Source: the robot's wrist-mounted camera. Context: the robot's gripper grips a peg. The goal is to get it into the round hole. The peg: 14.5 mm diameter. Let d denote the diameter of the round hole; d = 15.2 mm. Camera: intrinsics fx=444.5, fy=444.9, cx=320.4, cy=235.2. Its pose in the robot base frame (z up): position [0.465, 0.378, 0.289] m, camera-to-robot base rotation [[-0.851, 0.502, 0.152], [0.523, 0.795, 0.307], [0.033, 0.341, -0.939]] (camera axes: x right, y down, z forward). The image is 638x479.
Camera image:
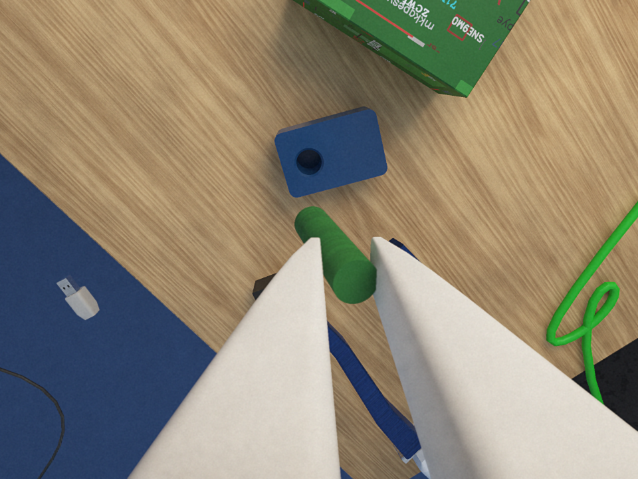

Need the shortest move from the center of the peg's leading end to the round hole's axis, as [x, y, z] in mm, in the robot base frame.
[-3.9, -6.7, 0.0]

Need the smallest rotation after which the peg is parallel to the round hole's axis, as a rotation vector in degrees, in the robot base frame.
[7, 11, 0]

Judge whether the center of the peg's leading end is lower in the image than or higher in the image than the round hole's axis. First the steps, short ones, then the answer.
Leading end at [311, 223], round hole at [309, 162]
Gap along the axis ≈ 91.2 mm
Pushed straight in, it lands at [309, 175]
Its miss has a component of 12.8 px down in the image
Scale that way ≈ 1.65 px/mm
Offset = 12.8 / 1.65 = 7.8 mm
=> lower

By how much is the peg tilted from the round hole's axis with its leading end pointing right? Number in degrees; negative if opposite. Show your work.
Leading end at [311, 223]
50 mm back along its center line: [349, 273]
If it were straight, that would be at [313, 274]
The difference has a component of 36.0 px right
At about 3.25 px/mm, that's 36.0 / 3.25 = 11.1 mm
Its back end leans asin(11.1 / 50) = 13° that way, so its leading end points left
=> -13

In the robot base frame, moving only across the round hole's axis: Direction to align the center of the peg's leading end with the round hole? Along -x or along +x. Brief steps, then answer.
Move right ≈ -0.2 mm, along [-0.85, 0.52, 0.00]
Move down in the image ≈ -7.7 mm, along [0.52, 0.85, 0.00]
x: -0.2 × -0.85 + -7.7 × 0.52 = -3.8 mm
=> -x

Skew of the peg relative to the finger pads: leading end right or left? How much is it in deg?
left, 13 deg

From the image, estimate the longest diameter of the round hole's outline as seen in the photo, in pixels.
25 px

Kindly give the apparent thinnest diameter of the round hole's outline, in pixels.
25 px

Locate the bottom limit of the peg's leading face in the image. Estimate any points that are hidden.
[311, 239]

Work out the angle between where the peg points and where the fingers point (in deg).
13 deg

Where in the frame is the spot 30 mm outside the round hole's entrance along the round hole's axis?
[309, 173]

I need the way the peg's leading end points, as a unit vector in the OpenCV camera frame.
[-0.25, -0.34, 0.91]

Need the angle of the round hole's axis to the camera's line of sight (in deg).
11 deg
